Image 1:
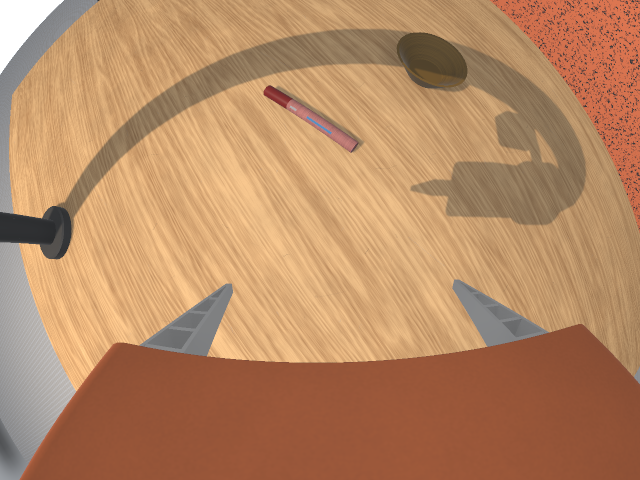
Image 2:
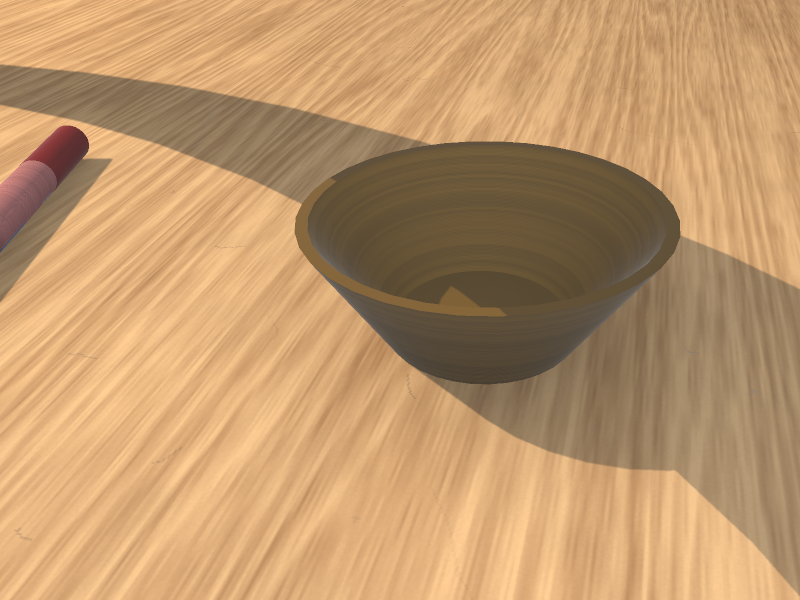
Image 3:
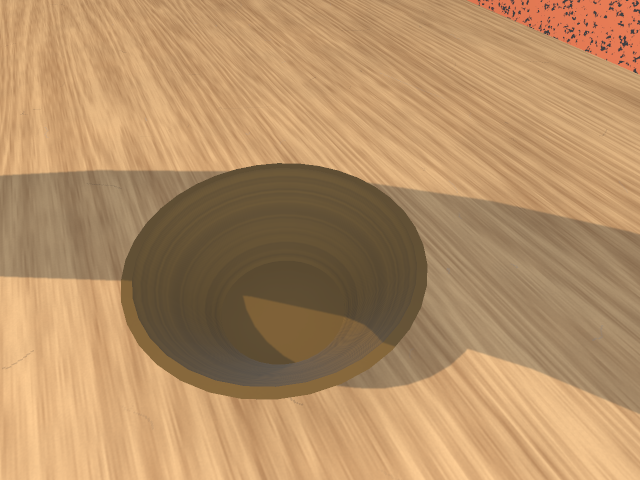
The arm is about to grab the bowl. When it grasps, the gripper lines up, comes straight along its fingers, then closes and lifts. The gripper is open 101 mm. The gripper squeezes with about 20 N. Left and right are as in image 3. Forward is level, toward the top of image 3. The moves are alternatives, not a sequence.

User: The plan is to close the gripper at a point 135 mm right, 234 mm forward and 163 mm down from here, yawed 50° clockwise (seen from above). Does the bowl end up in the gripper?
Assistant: No.

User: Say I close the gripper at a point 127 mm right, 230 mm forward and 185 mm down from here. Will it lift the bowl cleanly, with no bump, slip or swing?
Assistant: No

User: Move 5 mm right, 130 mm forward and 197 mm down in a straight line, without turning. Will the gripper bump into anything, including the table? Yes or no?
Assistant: Yes
